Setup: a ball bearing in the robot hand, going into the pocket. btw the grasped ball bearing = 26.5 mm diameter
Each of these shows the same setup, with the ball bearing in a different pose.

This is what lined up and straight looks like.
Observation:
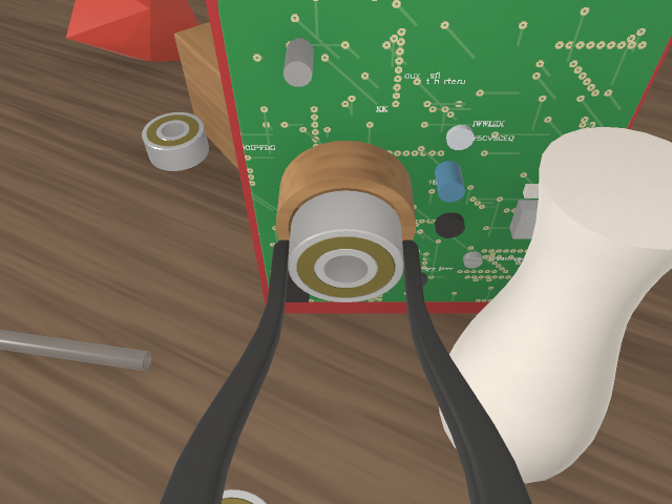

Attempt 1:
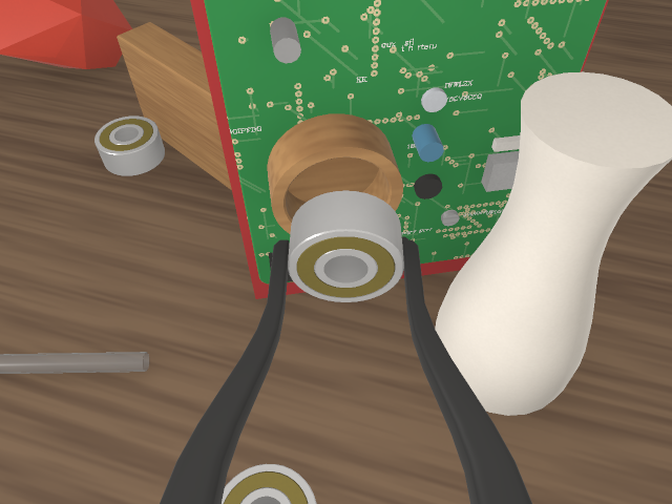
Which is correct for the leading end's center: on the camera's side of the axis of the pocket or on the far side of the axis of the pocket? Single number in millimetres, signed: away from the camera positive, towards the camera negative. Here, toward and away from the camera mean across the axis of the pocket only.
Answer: 0
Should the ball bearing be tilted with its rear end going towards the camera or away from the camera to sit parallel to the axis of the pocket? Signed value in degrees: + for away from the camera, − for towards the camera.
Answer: 2.0
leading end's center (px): (345, 230)
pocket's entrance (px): (338, 199)
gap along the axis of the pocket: 11 mm

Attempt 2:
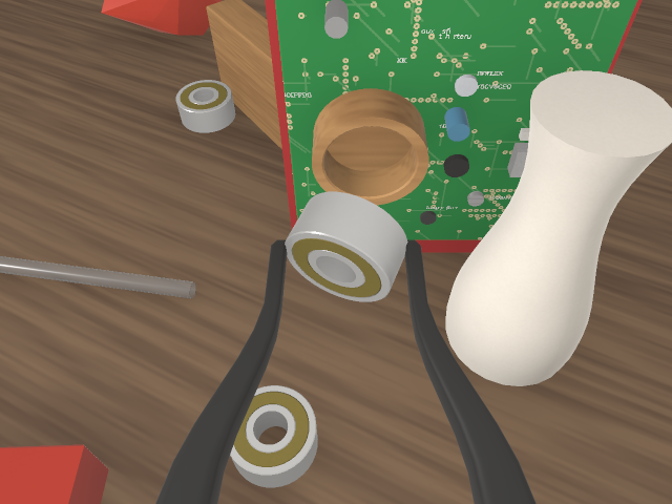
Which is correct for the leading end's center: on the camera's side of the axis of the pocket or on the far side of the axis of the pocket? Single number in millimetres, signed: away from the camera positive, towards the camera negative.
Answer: -8
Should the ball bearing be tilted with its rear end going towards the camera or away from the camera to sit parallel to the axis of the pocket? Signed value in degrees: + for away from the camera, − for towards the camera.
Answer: -5.7
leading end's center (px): (355, 230)
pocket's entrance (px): (370, 165)
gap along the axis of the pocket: 32 mm
